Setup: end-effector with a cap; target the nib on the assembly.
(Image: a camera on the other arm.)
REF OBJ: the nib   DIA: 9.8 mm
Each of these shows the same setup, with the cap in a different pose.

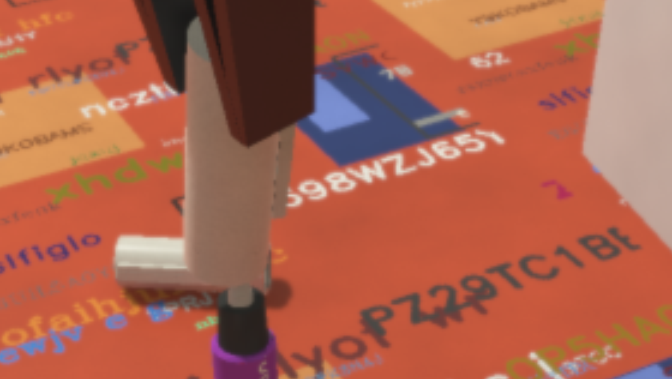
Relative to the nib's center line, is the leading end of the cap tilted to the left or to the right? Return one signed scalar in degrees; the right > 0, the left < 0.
-6

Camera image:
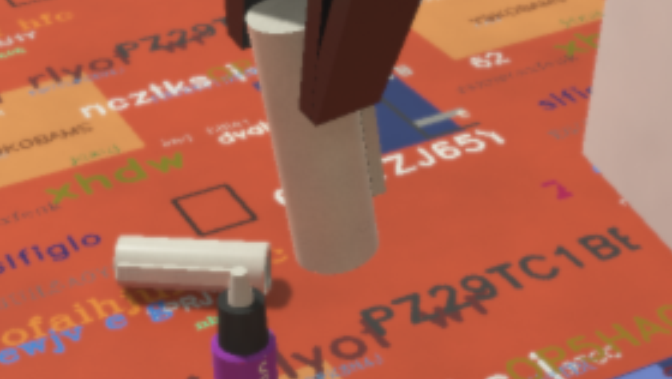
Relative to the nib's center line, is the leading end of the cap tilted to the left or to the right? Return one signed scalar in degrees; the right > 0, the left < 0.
8

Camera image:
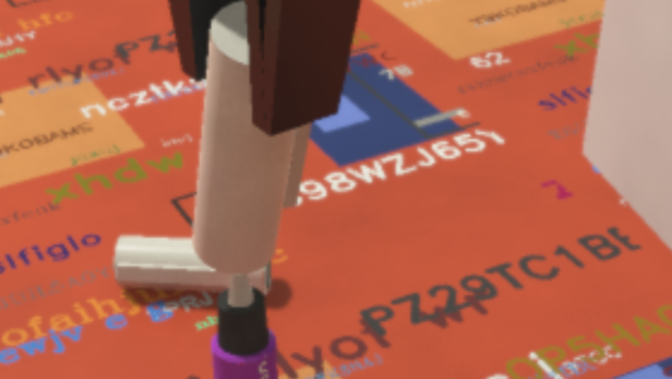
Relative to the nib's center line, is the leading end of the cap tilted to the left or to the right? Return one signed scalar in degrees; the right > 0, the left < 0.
-8

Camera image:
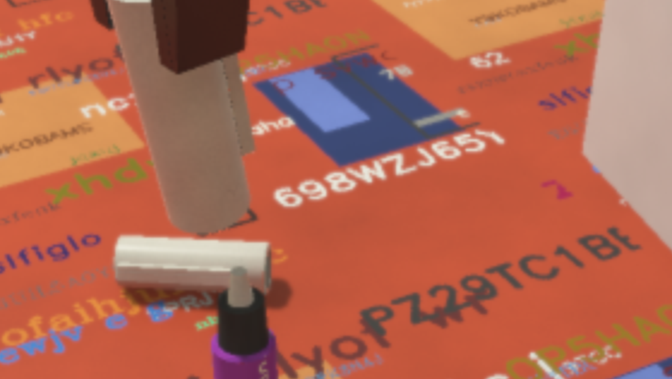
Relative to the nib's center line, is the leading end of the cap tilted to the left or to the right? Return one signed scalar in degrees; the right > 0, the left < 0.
7

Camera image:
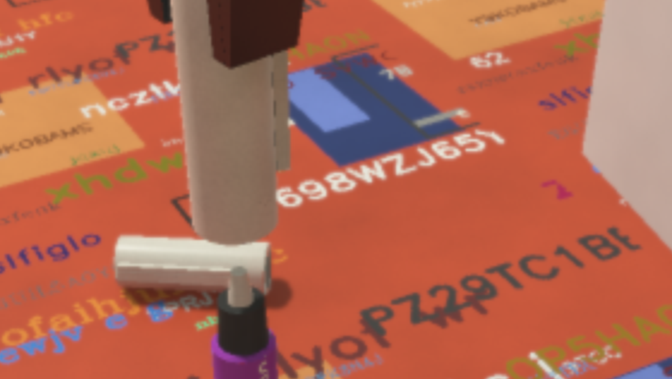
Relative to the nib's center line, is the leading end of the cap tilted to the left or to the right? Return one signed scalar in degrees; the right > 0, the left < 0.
0
